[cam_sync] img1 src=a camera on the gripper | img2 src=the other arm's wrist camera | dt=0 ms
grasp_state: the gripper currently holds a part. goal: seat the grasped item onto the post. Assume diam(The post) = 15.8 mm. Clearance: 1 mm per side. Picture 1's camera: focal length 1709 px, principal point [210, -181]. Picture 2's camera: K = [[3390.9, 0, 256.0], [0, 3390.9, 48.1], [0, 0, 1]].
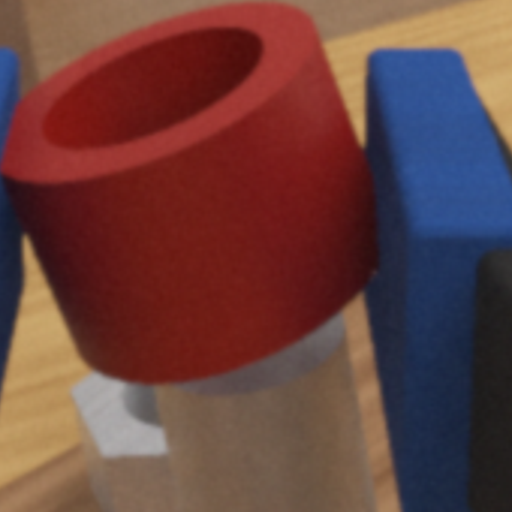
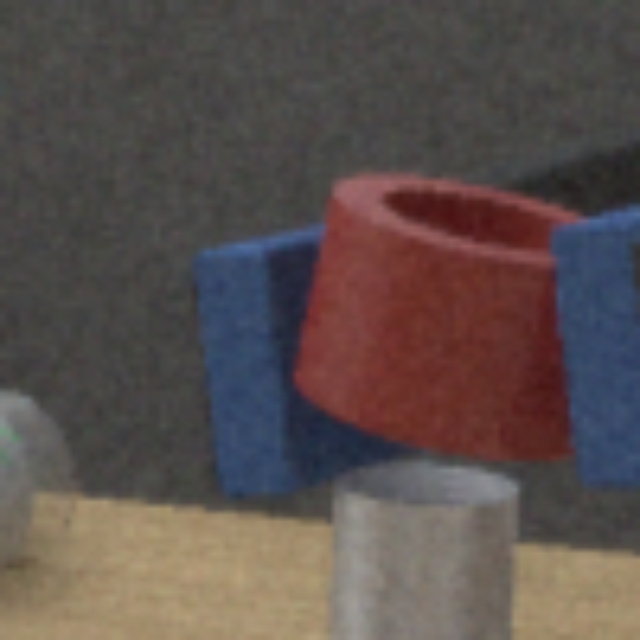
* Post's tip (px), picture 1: [245, 337]
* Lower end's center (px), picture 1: [231, 278]
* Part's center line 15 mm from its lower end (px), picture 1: [162, 109]
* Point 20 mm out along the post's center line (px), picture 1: [201, 104]
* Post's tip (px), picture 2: [426, 484]
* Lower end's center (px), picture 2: [441, 409]
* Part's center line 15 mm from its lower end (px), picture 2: [477, 243]
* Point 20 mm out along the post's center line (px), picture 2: [436, 254]
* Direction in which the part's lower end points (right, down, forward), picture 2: [-0.19, 0.96, 0.18]
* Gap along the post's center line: 6 mm
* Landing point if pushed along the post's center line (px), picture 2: [438, 480]
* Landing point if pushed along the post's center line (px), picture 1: [245, 350]

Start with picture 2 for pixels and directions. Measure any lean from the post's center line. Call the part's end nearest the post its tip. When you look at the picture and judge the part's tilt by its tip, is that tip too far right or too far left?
The tip is too far left.

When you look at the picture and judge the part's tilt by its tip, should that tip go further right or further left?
The tip should go further right.

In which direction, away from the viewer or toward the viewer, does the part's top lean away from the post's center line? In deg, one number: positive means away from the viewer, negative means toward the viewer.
-5

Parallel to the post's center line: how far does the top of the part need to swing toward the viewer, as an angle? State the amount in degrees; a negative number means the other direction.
-5

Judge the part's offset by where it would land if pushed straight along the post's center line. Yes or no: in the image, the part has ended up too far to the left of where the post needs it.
No

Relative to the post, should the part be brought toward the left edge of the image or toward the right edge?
It should be brought toward the left edge.

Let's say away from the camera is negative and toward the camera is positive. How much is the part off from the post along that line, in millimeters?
-2 mm

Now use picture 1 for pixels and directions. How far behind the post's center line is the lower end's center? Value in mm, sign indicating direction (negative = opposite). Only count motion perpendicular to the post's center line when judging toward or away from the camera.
-2

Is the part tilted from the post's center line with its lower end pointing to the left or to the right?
Right

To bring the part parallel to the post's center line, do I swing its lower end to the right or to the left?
Left
